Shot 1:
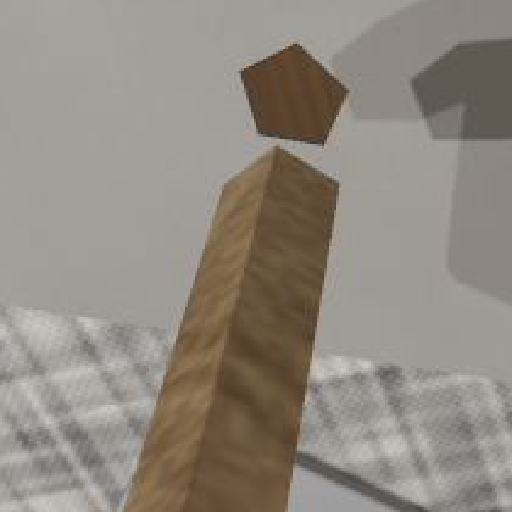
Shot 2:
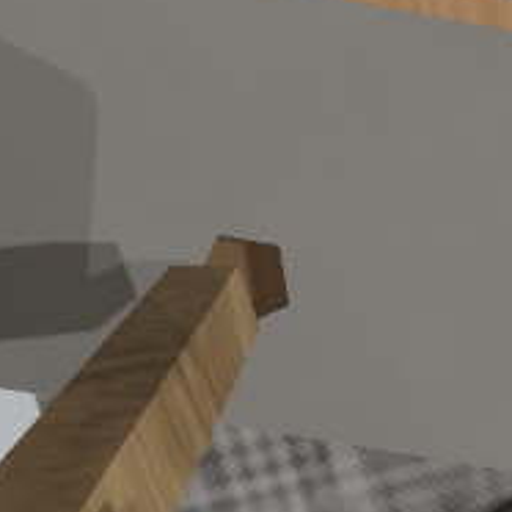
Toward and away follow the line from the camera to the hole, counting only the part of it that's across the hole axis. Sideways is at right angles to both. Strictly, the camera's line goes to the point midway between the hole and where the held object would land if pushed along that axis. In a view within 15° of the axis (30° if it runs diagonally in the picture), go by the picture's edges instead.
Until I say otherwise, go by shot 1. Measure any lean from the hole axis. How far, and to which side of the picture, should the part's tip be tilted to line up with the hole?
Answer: 2° to the right

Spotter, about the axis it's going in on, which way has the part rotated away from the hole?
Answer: Counterclockwise

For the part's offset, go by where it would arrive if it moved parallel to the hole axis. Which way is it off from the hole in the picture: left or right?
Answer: Right

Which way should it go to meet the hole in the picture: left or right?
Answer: Left

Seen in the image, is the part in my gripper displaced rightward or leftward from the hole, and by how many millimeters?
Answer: Rightward, 3 mm

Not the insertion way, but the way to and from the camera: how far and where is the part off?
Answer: 1 mm too far from the camera
